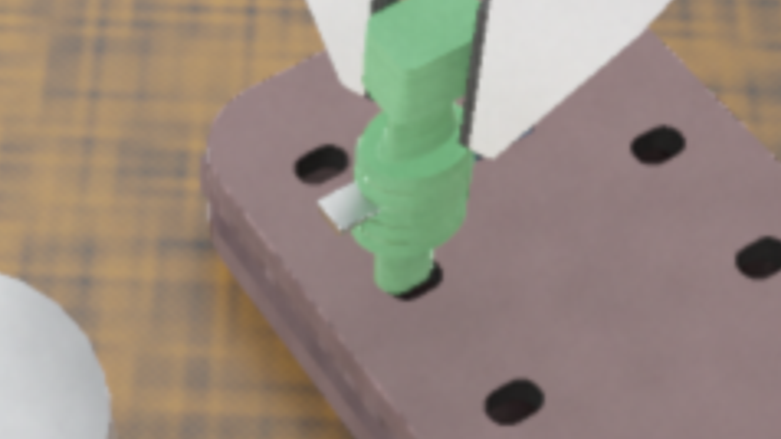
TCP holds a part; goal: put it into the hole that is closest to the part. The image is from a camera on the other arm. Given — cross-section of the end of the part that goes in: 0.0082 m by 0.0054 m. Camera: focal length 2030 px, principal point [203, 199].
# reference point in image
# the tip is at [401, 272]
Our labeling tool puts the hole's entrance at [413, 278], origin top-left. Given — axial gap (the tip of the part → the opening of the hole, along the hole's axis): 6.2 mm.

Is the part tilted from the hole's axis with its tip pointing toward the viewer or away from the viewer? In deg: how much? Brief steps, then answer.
Tip at [401, 272]
50 mm back along its center line: [429, 34]
If it were straight, that would be at [429, 34]
The difference has a component of 0.2 px away from the viewer
At about 6.74 px/mm, that's 0.2 / 6.74 = 0.0 mm
Its tail end leans asin(0.0 / 50) = 0° that way
Final answer: 0°
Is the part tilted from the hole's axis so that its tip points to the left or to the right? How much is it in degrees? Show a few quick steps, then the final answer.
Tip at [401, 272]
50 mm back along its center line: [429, 34]
If it were straight, that would be at [429, 34]
The difference has a component of 0.2 px to the left
At about 8.81 px/mm, that's 0.2 / 8.81 = 0.0 mm
Its tail end leans asin(0.0 / 50) = 0° that way
Final answer: 0°
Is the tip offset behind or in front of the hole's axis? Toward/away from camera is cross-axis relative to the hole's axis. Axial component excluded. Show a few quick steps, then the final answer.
Tip at [401, 272], hole at [413, 278]
Gap along the axis ≈ 6.2 mm
Pushed straight in, it lands at [399, 297]
Its miss has a component of 20.6 px toward the viewer
Scale that way ≈ 6.12 px/mm
Offset = 20.6 / 6.12 = 3.4 mm
Final answer: In front
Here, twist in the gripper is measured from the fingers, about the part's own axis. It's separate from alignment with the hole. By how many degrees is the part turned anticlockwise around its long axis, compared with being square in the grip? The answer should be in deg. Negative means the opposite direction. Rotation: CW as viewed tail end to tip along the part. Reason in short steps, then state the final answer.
Across its tip, its midline runs from [378, 285] to [425, 260]
Square in the fingers, that would run from [387, 292] to [416, 252]
So it's rolled about 25° clockwise
Final answer: -25
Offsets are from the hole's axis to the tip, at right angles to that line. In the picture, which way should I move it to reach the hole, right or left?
right
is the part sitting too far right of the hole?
no
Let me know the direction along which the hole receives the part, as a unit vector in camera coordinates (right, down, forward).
[0.02, 0.57, 0.82]
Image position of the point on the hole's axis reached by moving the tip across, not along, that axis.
[417, 253]
